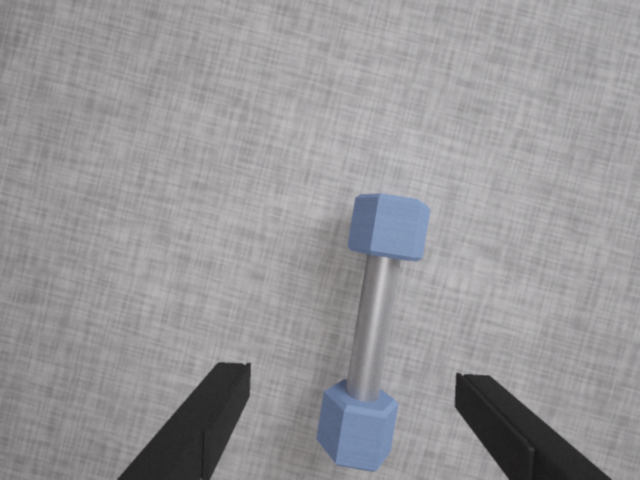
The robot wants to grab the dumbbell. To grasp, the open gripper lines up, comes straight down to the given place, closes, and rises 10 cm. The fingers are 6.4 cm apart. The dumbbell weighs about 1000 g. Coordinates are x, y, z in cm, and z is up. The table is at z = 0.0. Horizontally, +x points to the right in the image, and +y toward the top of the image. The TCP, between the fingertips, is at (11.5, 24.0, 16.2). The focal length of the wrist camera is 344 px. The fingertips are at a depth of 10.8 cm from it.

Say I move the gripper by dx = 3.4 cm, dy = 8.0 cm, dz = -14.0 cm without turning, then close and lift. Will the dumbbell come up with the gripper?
No

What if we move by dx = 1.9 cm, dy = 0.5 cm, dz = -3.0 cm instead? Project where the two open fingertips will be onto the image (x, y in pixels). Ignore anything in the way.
(314, 336) and (474, 344)

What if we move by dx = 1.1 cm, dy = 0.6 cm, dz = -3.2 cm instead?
(295, 331) and (452, 338)

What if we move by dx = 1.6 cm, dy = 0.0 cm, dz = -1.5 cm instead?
(304, 362) and (484, 371)

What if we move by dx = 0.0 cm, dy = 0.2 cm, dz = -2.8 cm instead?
(266, 346) and (428, 353)

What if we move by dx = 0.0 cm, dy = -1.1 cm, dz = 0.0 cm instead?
(250, 413) and (454, 423)

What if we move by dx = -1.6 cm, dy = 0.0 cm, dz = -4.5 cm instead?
(237, 337) and (380, 344)

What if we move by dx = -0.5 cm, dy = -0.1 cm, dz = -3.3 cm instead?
(257, 347) and (413, 355)

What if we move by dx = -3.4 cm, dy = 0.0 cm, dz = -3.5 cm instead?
(188, 343) and (341, 350)
